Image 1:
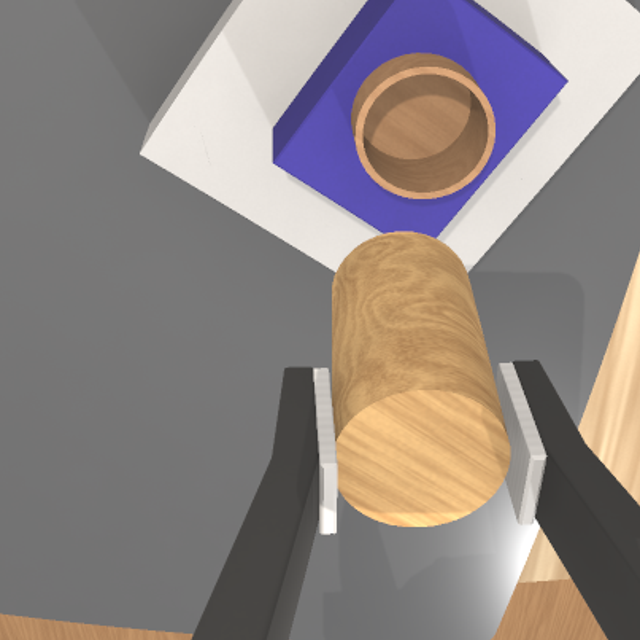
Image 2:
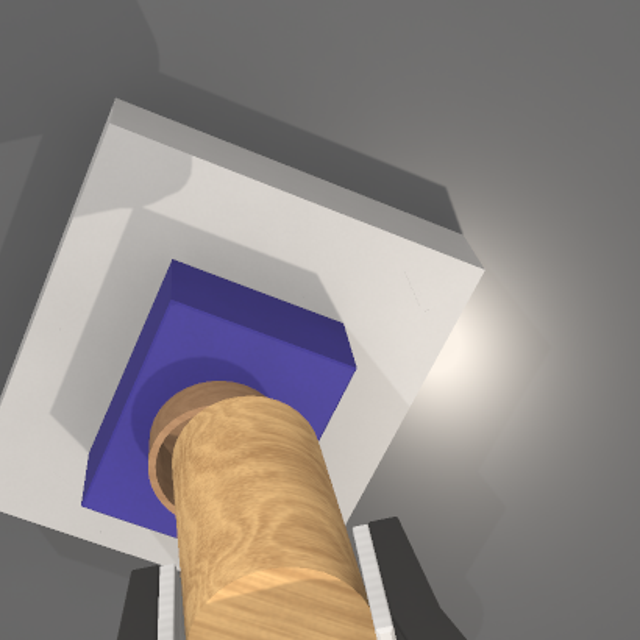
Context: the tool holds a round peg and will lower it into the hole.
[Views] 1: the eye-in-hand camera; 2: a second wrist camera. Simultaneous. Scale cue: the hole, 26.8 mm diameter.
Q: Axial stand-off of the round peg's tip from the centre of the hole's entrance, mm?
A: 32 mm
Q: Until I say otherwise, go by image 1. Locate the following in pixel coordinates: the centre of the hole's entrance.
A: [426, 134]
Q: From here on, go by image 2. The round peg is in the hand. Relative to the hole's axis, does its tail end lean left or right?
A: Right
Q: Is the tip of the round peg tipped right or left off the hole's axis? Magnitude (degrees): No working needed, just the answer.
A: Left, 3°
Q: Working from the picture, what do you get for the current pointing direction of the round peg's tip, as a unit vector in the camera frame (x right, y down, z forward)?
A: [-0.05, -0.39, 0.92]
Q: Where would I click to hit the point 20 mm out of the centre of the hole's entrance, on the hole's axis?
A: [222, 523]
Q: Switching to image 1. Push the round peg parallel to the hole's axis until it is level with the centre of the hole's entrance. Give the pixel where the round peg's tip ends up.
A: [383, 219]
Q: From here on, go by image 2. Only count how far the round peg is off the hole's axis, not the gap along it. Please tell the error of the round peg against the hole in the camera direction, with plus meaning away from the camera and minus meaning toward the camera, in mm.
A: -21 mm
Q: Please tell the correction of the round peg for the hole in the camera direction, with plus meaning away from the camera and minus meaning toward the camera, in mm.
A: +21 mm
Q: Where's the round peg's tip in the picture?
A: [246, 462]
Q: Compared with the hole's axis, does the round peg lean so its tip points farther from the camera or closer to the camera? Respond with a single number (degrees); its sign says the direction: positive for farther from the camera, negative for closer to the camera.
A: 0
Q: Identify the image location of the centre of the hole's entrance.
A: [219, 467]
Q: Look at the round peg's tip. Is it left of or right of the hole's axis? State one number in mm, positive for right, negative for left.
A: +5
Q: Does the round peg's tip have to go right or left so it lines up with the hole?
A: Left
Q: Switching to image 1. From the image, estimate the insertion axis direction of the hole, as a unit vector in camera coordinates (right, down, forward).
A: [-0.02, -0.55, 0.83]
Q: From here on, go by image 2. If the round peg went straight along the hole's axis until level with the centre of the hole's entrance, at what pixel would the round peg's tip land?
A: [238, 377]
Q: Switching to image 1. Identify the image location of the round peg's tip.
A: [401, 294]
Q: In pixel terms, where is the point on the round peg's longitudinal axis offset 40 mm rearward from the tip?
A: [417, 426]
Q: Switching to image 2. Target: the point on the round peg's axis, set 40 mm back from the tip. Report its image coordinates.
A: [274, 607]
